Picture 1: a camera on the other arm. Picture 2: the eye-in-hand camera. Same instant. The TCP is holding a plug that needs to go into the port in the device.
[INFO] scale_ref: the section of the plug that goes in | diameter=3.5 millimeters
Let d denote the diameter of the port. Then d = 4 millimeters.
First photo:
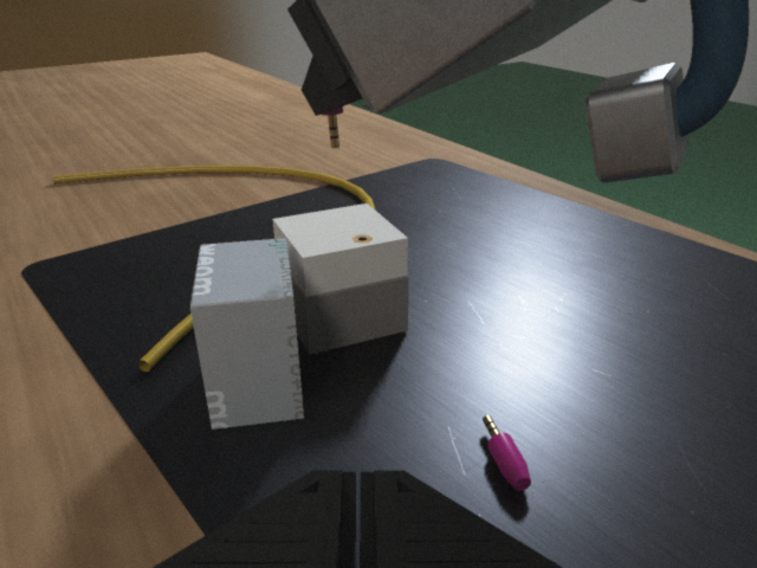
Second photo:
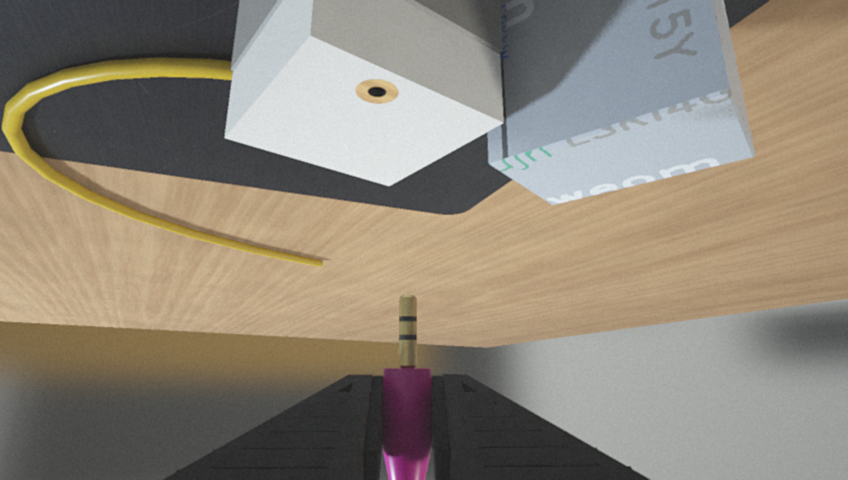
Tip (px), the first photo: (335, 148)
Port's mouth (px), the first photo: (362, 239)
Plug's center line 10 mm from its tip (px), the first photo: (332, 123)
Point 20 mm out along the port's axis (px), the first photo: (361, 195)
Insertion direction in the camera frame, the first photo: [0.01, 0.87, 0.49]
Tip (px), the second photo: (408, 295)
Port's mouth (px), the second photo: (377, 91)
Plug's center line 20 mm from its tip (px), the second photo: (407, 400)
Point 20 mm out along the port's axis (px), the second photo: (374, 181)
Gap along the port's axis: 41.1 mm
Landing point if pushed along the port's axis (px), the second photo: (409, 112)
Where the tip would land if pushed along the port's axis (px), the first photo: (339, 241)

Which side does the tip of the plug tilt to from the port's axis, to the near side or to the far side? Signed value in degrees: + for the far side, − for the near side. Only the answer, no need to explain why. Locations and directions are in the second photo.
-4

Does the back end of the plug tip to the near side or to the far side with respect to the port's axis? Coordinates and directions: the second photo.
Far side

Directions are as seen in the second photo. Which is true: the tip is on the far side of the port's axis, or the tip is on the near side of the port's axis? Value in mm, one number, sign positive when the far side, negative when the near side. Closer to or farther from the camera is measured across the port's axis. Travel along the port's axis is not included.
7.4

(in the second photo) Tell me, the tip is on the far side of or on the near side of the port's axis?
Far side

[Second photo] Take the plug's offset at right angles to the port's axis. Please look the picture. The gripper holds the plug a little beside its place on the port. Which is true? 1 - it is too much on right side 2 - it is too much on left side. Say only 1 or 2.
1
